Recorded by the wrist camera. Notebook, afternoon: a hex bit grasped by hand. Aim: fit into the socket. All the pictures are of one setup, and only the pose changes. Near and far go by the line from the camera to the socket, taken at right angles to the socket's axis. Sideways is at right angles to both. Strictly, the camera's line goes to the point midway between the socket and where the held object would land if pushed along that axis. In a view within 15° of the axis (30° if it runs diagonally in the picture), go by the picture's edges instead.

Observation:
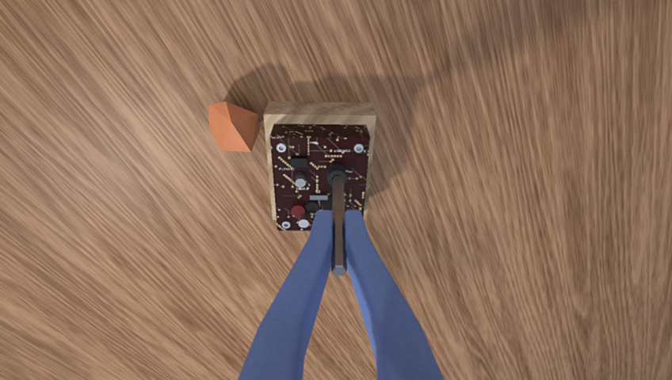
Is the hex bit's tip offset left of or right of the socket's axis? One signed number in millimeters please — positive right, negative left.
+0.5

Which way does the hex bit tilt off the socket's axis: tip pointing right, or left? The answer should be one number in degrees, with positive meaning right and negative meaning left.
+2.3

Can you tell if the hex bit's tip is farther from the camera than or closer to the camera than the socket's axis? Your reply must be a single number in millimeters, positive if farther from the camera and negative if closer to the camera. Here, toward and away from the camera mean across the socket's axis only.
-3.5
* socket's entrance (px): (337, 179)
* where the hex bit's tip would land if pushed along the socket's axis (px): (337, 173)

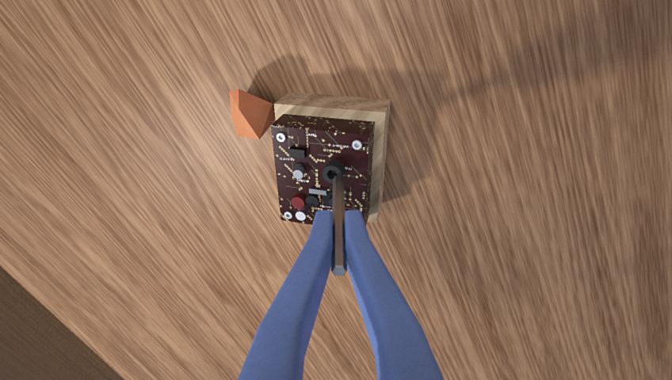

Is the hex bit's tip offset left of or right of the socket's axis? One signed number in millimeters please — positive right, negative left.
+3.7

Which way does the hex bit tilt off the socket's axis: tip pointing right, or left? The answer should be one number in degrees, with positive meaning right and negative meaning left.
-12.6
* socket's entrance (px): (332, 174)
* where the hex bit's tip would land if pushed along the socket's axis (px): (338, 177)

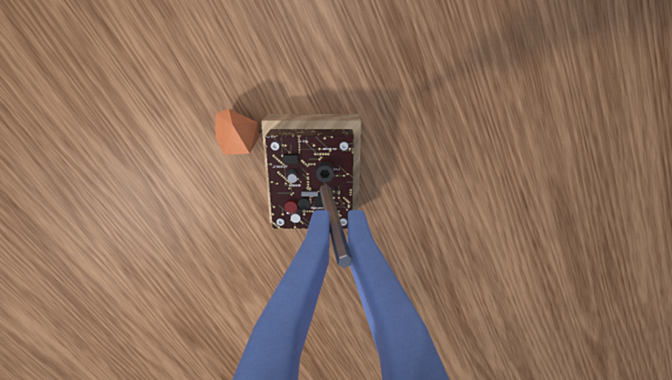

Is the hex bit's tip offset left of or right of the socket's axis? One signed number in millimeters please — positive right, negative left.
+0.6

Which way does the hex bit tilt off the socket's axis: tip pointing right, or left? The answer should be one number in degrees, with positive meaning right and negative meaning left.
-7.8

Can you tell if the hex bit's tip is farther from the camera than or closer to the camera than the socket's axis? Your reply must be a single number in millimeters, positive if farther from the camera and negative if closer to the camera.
-1.2
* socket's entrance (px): (324, 174)
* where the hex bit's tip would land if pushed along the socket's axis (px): (326, 172)

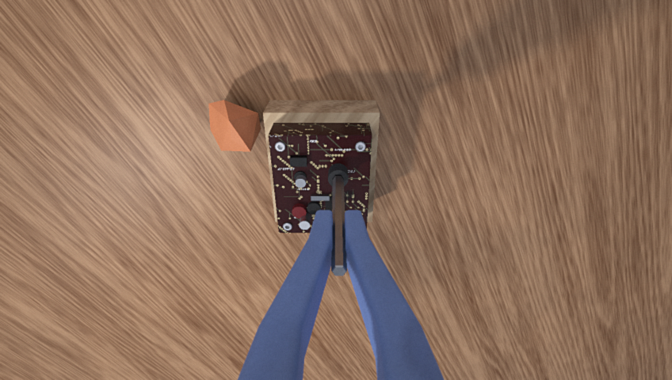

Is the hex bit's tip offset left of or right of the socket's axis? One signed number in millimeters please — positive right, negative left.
0.0

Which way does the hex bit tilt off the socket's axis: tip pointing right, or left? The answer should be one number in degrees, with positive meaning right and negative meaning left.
0.0

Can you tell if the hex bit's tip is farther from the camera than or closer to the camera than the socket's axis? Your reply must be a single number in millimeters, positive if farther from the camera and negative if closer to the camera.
0.0
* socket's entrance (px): (338, 179)
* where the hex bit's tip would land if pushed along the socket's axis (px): (338, 179)

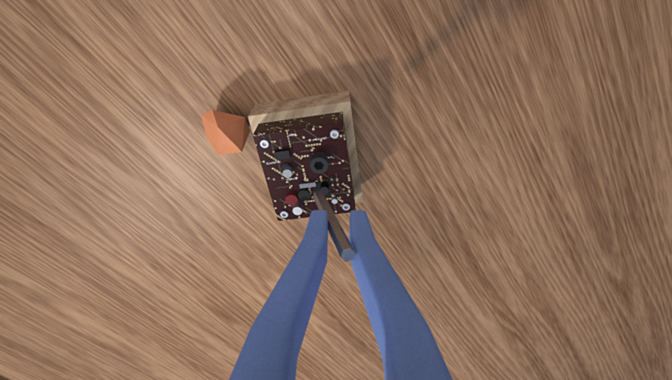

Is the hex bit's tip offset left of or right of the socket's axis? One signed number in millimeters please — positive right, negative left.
+0.8

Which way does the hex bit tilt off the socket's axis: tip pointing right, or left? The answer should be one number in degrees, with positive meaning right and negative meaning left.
-10.4

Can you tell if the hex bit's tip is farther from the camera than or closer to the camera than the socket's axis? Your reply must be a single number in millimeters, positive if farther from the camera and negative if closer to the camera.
+4.0
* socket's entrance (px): (318, 165)
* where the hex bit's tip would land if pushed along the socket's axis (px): (319, 172)

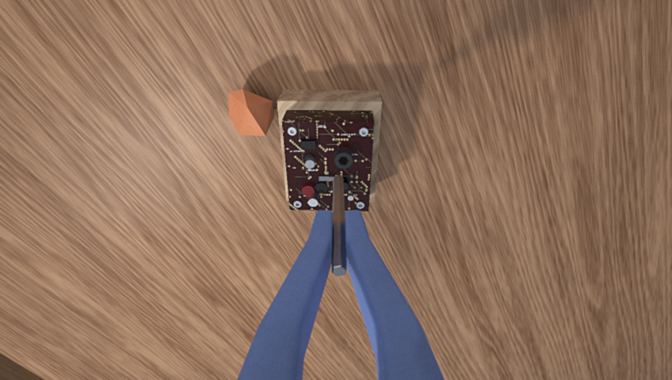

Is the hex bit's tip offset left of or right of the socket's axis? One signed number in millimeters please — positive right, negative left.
-2.5

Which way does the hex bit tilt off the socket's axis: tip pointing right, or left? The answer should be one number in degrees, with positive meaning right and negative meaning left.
-1.5

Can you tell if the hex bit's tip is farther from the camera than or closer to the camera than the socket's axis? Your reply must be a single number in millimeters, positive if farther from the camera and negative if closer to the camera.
-1.8
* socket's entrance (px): (343, 160)
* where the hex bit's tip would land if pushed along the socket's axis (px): (339, 157)

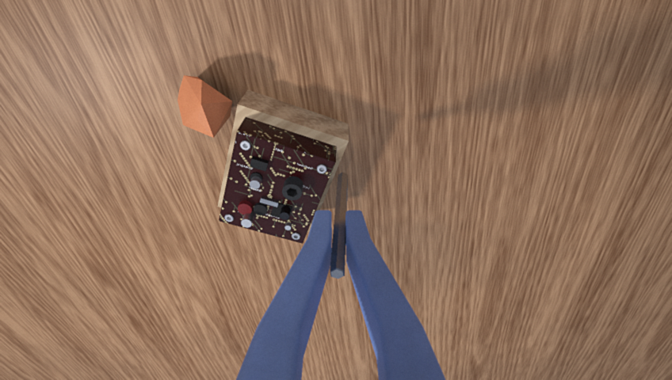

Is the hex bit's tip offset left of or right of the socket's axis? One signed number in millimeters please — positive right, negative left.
+24.2

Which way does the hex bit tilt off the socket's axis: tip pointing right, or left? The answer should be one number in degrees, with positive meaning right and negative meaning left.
+1.7

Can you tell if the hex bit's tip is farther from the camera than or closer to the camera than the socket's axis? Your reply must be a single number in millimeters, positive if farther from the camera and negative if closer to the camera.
-13.3
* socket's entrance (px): (291, 192)
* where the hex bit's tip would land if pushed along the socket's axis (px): (343, 176)

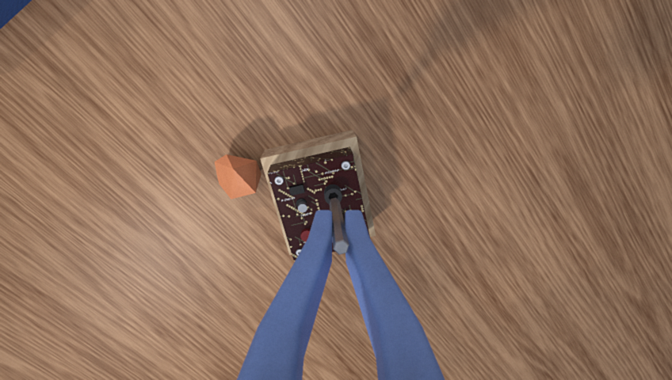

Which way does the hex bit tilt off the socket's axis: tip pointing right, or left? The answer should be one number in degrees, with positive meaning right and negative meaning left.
+0.2

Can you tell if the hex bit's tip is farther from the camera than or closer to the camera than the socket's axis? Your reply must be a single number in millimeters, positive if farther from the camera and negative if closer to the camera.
-5.2
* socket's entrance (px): (333, 196)
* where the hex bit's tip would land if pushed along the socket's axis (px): (332, 188)
